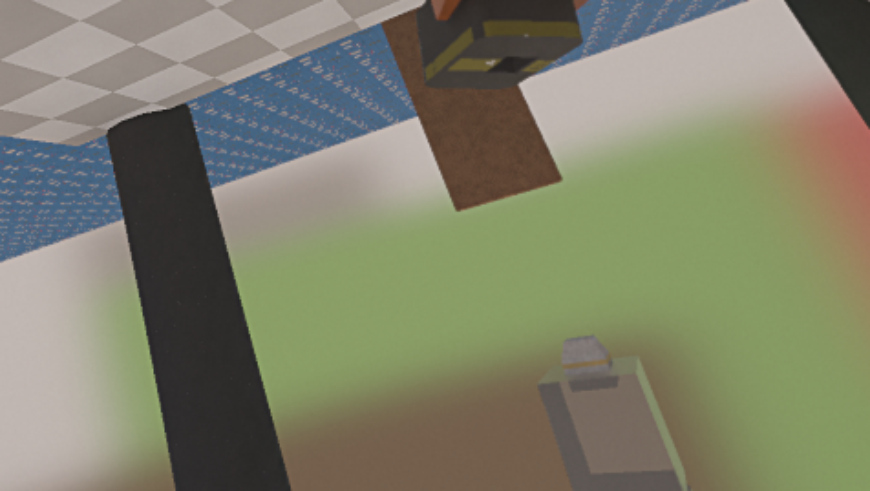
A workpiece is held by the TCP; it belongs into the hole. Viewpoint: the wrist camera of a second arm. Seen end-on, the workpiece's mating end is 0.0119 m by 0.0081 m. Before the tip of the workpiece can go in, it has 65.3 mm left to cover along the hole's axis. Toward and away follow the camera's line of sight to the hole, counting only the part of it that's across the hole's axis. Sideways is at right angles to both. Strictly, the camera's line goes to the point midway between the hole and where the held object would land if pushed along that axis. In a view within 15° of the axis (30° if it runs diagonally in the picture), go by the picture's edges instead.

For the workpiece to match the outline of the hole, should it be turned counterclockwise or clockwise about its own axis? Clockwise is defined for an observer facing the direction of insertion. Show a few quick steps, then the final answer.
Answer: Across its tip, its midline runs from (565, 340) to (592, 336)
Matched to the hole, that would run from (567, 340) to (590, 336)
So it's rolled about 37° counterclockwise
Answer: clockwise
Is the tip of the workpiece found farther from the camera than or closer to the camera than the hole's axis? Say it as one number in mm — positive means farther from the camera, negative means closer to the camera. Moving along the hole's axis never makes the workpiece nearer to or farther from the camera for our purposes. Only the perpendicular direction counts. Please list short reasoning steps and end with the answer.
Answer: Tip at (578, 338), hole at (511, 66)
Gap along the axis ≈ 65.3 mm
Pushed straight in, it lands at (521, 52)
Its miss has a component of 12.3 px closer to the camera
Scale that way ≈ 1.26 px/mm
Offset = 12.3 / 1.26 = 9.8 mm
Answer: -9.8
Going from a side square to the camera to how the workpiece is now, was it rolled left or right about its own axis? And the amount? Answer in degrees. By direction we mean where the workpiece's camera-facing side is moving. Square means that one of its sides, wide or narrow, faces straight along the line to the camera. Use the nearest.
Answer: left, 6°
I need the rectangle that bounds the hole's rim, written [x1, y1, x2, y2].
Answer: [484, 57, 539, 74]
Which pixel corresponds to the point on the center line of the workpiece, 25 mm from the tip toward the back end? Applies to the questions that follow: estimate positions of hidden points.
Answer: (630, 477)
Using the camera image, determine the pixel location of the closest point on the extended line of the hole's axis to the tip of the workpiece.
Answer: (562, 336)
